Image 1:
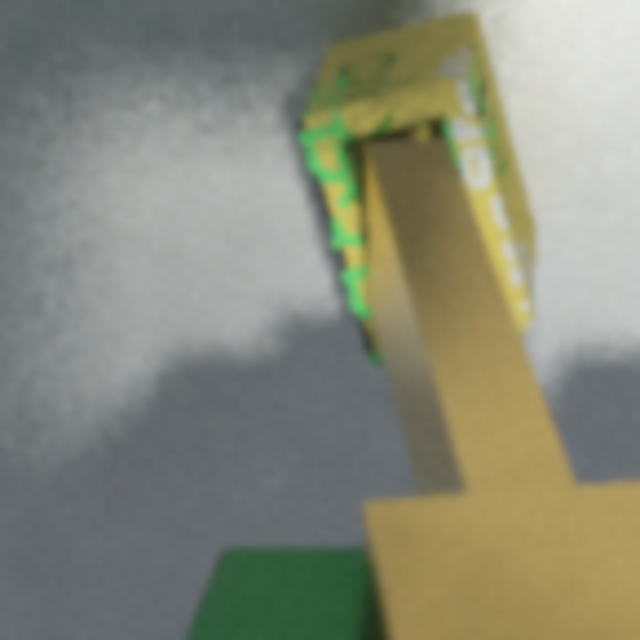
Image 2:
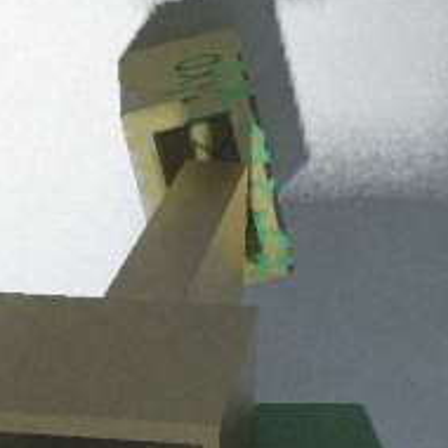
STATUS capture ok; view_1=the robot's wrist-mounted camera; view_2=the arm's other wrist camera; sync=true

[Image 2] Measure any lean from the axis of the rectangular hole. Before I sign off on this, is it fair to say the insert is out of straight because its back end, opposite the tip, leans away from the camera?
No
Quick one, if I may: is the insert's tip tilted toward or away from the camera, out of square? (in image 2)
Away
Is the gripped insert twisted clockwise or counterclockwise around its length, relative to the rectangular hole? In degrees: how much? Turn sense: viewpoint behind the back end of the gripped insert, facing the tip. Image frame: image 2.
14° clockwise
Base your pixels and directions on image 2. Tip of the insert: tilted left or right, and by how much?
Right by 9°
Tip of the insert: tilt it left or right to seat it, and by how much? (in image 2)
Left by 9°
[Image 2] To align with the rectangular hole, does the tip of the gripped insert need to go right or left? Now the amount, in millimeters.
0.2 mm left
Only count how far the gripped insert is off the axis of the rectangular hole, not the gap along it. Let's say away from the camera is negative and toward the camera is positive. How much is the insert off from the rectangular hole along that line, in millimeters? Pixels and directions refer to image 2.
-2.1 mm
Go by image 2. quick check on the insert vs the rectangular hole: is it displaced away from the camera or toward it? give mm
away from the camera, 2.1 mm
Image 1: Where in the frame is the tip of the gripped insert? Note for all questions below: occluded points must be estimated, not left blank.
(406, 220)
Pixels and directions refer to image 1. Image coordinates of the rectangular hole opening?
(417, 226)
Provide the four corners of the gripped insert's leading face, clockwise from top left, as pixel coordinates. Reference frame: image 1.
(375, 149), (433, 146), (436, 288), (380, 292)
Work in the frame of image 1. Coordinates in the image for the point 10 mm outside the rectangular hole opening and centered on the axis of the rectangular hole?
(410, 260)
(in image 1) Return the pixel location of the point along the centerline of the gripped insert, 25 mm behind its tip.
(443, 340)
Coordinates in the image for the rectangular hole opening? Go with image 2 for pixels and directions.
(208, 195)
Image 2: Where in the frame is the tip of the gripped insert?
(216, 225)
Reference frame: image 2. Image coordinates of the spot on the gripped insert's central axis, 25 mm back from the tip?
(189, 281)
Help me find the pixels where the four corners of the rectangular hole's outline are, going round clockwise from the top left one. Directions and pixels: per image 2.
(152, 134), (230, 115), (262, 254), (187, 273)
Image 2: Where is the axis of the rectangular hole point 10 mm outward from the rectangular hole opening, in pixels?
(213, 223)
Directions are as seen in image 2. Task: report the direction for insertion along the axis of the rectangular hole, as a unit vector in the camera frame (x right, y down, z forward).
[-0.02, -0.41, 0.91]
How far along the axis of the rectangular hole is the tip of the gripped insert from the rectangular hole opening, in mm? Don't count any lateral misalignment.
4.8 mm
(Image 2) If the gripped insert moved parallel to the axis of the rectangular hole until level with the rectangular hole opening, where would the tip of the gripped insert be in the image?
(213, 212)
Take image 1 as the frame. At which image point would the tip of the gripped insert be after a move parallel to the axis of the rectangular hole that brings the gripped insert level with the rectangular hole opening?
(409, 204)
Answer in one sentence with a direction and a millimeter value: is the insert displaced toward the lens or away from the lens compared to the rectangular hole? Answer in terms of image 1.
It is displaced 1.8 mm toward the lens.
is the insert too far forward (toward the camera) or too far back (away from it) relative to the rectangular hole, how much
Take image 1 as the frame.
too far forward, 1.8 mm
